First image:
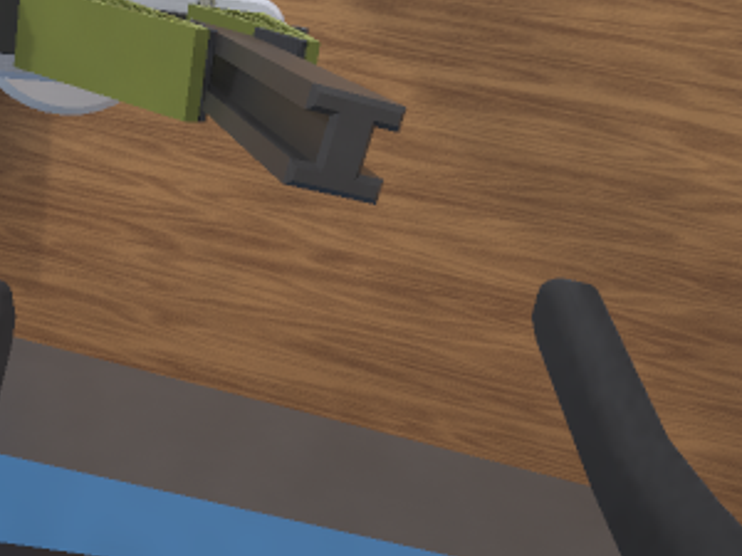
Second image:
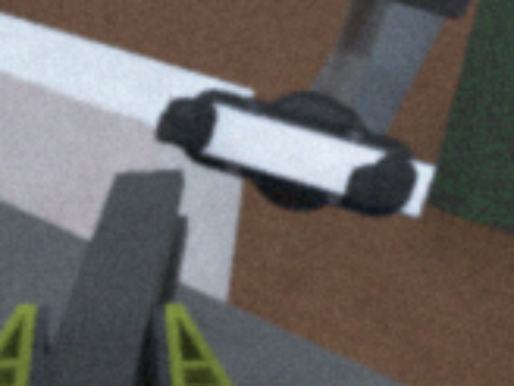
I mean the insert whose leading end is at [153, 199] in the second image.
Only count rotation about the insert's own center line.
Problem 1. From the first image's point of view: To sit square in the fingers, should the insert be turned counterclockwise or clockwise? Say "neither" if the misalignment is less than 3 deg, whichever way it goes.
counterclockwise
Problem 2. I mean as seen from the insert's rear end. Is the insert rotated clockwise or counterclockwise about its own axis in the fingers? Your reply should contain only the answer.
counterclockwise
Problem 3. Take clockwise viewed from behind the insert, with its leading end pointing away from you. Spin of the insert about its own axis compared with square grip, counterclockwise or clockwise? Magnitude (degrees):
counterclockwise, 7.8 deg
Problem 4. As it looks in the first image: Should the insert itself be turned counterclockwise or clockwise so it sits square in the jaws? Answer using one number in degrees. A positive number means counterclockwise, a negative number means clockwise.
7.8
